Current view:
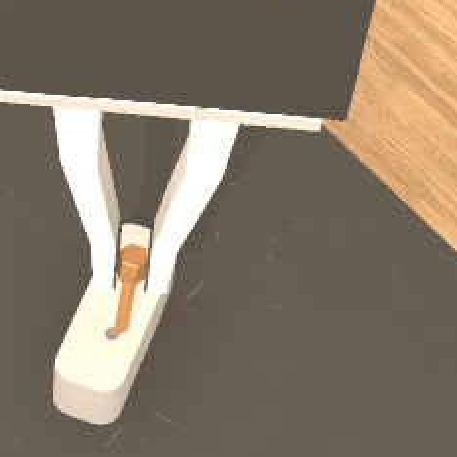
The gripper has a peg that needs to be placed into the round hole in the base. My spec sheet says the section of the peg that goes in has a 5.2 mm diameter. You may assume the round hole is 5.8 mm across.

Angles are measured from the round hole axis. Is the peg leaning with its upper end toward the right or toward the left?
Its upper end is leaning toward the right.

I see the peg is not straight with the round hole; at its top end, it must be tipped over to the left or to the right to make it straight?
It must be tipped to the left.

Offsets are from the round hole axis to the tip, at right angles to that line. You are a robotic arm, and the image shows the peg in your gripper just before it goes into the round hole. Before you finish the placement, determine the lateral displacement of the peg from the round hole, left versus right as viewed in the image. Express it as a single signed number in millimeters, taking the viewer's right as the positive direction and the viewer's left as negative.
+3.3 mm
